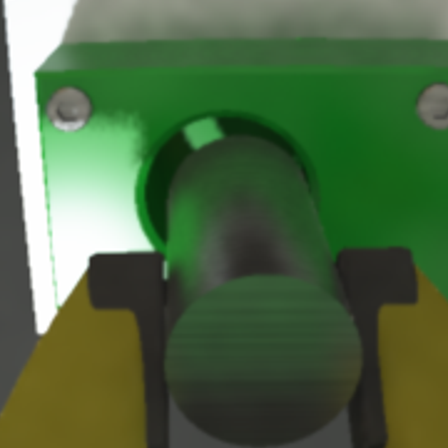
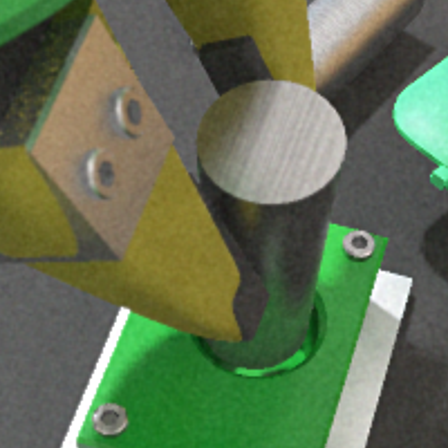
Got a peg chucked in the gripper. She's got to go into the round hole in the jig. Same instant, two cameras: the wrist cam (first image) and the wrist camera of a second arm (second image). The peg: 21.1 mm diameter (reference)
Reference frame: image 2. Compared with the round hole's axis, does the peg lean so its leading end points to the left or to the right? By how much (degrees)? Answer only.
right, 1 degree

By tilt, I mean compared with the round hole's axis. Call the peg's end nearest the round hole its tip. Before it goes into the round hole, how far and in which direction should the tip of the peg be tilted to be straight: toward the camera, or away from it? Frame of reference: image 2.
4° toward the camera

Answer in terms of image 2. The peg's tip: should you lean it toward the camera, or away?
toward

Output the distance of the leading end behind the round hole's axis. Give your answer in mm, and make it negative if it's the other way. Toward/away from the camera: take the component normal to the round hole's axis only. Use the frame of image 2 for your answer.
-1.7
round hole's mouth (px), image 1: (227, 199)
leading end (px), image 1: (238, 202)
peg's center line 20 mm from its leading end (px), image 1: (247, 255)
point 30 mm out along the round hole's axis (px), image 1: (219, 284)
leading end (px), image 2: (255, 321)
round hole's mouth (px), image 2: (257, 318)
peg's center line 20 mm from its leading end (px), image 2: (260, 262)
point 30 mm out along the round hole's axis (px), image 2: (270, 212)
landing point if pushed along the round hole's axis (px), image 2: (254, 325)
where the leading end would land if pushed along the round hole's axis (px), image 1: (238, 200)
